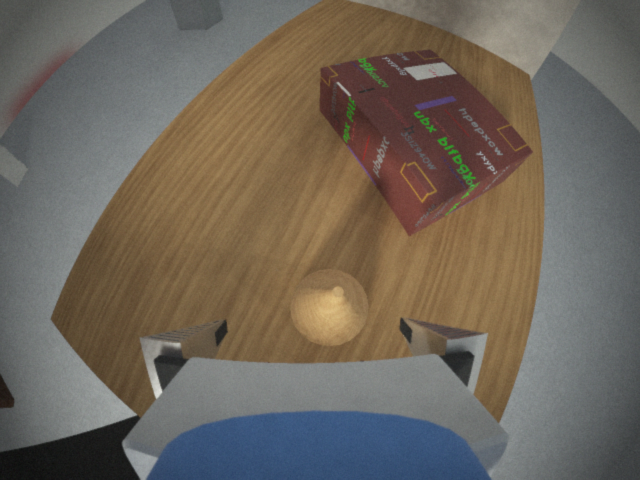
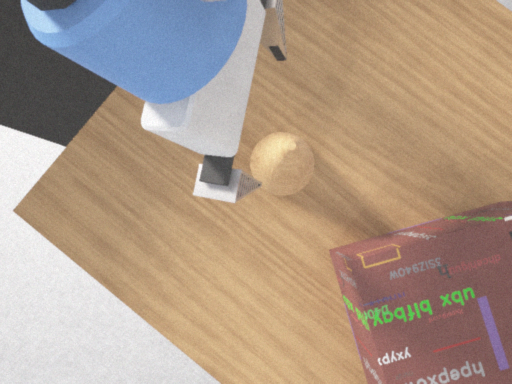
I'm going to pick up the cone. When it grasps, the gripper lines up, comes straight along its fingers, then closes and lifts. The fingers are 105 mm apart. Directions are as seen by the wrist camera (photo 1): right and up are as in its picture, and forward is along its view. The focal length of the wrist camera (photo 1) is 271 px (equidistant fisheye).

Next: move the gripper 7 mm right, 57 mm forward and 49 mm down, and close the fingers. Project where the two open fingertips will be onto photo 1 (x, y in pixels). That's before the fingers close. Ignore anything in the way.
(261, 360) and (385, 357)

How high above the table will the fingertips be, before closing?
29 mm

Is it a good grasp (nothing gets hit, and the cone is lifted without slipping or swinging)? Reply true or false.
false

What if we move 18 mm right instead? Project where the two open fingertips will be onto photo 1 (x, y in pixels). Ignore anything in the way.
(255, 327) and (426, 321)

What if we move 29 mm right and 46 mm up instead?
(272, 251) and (446, 248)
